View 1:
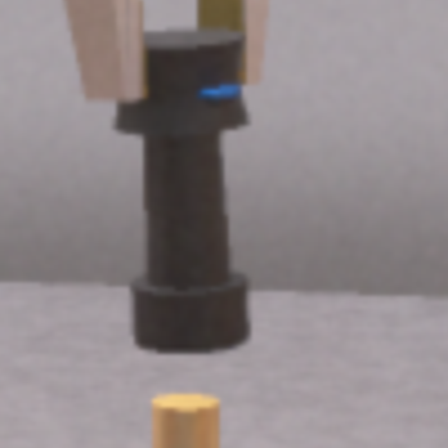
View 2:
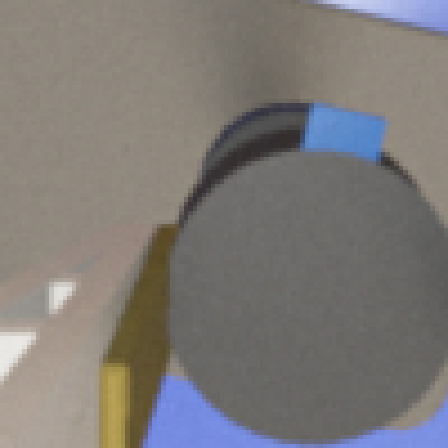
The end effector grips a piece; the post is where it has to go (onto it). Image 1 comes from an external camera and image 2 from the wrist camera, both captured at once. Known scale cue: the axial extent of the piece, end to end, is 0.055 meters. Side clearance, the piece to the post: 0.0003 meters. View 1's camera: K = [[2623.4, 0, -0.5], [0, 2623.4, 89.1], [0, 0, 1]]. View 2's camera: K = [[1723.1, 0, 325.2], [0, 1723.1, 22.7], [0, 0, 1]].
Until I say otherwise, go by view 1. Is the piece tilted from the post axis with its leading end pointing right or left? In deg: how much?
right, 3°
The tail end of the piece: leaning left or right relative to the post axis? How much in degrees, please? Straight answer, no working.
left, 3°
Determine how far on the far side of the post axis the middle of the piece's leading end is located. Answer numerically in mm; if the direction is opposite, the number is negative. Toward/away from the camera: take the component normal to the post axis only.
-5.6
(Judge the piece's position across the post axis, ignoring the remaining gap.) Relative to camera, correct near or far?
Far
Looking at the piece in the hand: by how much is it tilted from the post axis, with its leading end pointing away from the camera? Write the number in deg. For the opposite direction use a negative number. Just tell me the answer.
2
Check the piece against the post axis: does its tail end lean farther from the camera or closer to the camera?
closer
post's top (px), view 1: [185, 401]
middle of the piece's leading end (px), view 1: [192, 340]
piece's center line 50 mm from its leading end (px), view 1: [178, 68]
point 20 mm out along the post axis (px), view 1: [185, 294]
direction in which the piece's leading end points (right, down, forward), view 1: [0.06, 0.99, 0.15]
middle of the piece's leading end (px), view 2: [290, 194]
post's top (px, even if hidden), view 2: [265, 216]
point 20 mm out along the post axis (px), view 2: [257, 245]
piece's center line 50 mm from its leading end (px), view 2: [310, 284]
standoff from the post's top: 12.6 mm
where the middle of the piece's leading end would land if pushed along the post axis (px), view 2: [293, 178]
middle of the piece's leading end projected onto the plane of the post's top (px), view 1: [192, 408]
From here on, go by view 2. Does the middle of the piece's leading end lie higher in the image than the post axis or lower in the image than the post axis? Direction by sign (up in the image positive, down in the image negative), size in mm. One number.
4.6
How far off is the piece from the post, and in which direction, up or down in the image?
4.6 mm up
